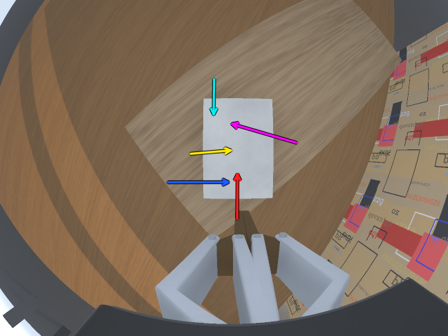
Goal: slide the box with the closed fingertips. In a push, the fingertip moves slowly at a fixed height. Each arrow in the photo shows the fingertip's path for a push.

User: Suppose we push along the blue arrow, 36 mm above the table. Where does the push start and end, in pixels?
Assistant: From (167, 182) to (228, 182)

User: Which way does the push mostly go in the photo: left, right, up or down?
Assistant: right

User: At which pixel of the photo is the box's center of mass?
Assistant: (237, 148)

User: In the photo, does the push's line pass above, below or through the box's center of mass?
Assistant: Below it

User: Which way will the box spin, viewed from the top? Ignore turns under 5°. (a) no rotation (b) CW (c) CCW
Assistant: c
